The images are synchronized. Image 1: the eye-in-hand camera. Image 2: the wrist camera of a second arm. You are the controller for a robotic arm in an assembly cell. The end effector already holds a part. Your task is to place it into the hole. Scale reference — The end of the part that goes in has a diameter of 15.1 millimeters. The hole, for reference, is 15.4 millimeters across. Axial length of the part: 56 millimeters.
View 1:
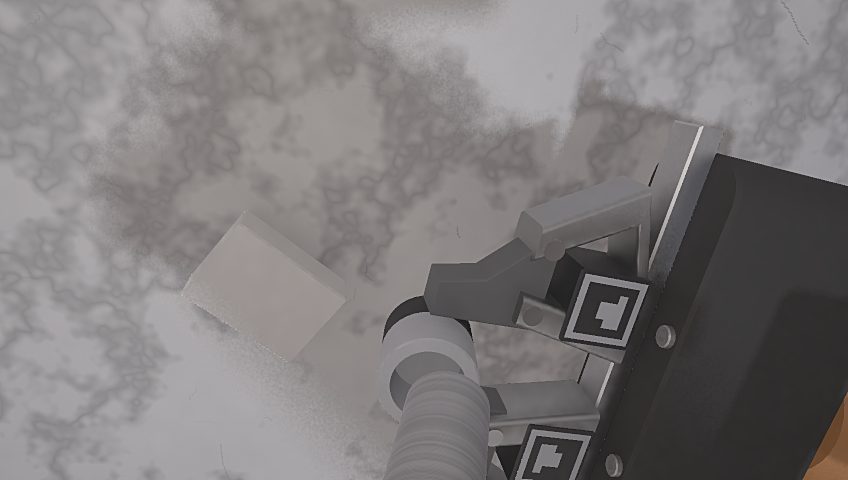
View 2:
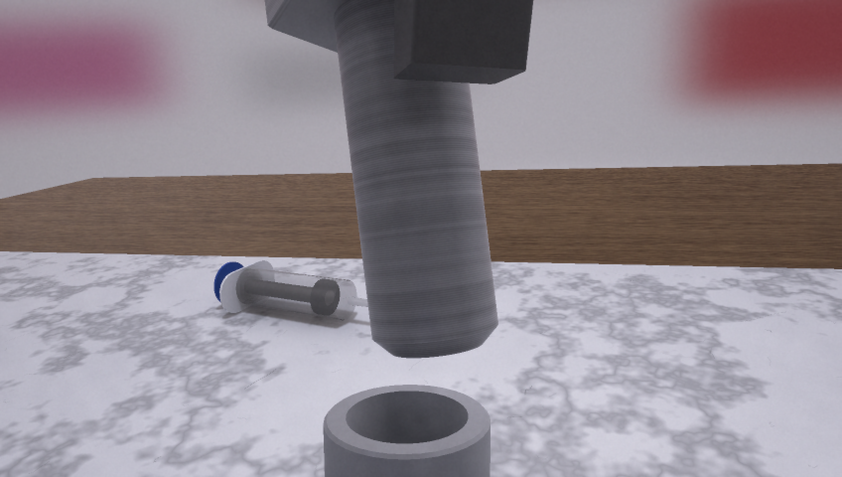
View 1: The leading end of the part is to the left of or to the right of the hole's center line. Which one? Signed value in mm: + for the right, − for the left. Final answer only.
3.8

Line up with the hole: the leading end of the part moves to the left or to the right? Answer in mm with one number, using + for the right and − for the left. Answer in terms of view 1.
-3.8

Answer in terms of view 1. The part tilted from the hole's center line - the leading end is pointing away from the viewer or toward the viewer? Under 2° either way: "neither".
toward

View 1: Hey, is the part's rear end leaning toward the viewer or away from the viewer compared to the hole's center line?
away

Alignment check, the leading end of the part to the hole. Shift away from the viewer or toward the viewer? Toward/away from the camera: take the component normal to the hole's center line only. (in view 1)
away

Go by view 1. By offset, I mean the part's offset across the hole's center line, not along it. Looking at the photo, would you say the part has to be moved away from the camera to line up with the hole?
Yes

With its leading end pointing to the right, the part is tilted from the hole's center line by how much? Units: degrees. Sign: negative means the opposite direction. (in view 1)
9
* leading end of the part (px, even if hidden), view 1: x=448, y=400
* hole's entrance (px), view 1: x=428, y=386
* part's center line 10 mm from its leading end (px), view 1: x=442, y=437
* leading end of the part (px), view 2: x=437, y=347
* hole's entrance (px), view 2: x=407, y=414
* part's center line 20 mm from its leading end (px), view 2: x=417, y=179
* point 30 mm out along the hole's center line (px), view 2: x=405, y=174
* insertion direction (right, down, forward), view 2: [0.01, 0.99, 0.12]
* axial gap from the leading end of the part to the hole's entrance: 9.6 mm
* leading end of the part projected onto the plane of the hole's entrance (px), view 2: x=437, y=424
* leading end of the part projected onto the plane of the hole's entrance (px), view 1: x=446, y=373

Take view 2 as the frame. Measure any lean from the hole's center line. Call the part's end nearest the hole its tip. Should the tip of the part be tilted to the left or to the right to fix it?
The tip should be tilted to the left.

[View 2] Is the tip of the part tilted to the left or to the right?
The tip is tilted to the right.

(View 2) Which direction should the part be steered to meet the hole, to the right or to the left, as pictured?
It should be steered to the left.

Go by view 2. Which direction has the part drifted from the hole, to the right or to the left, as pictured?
It has drifted to the right.
